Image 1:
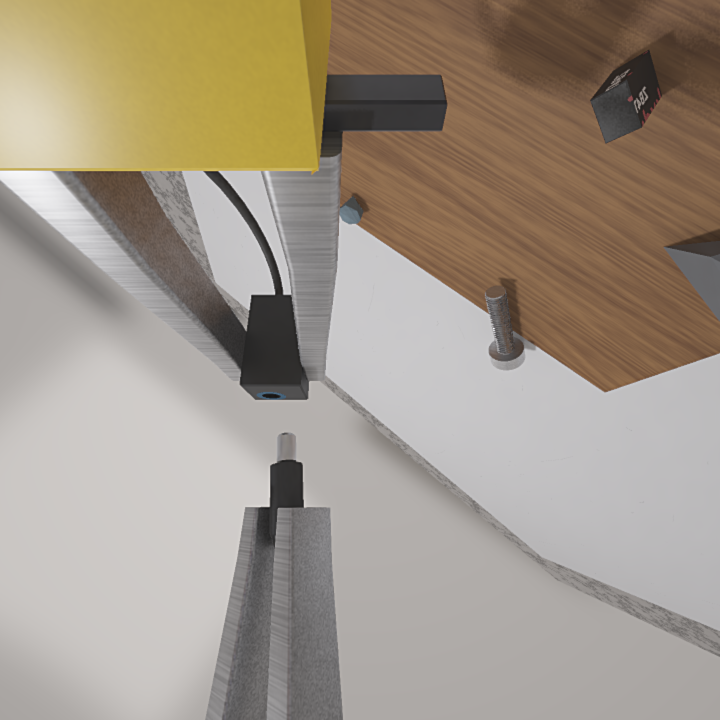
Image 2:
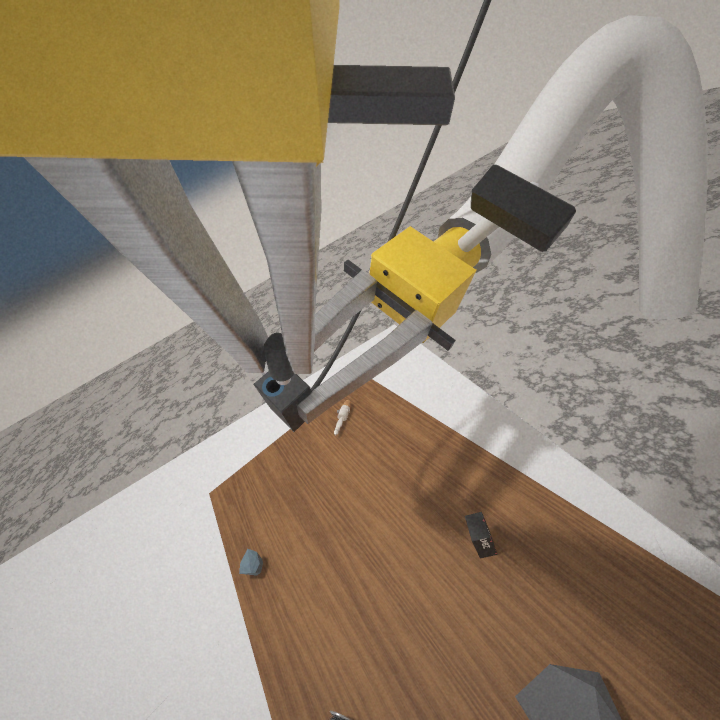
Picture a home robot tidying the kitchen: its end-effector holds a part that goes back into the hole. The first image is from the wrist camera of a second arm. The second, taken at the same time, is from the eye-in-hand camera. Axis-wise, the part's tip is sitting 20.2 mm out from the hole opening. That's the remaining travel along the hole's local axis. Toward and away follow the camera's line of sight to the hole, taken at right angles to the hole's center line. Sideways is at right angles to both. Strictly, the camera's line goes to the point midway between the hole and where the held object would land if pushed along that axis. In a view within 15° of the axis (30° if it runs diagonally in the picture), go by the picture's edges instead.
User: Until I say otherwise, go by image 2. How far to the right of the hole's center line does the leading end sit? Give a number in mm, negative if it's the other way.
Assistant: 8
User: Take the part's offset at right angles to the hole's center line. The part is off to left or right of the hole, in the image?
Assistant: Right
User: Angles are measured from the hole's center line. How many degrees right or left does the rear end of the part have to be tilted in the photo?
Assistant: 6° left.
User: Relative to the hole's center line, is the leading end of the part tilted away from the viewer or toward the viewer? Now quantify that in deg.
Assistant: 4° away
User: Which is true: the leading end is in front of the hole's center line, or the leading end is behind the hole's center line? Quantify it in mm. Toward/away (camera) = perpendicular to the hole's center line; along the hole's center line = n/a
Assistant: 8 mm in front
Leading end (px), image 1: (286,434)
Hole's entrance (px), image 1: (271,395)
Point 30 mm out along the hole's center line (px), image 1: (265,457)
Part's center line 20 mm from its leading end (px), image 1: (286,478)
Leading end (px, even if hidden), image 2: (283,378)
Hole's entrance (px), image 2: (273,386)
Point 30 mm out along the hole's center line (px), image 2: (262,366)
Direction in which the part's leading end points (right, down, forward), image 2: [-0.13, 0.42, 0.90]
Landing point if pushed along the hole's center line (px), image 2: (289,390)
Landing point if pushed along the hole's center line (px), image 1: (289,393)
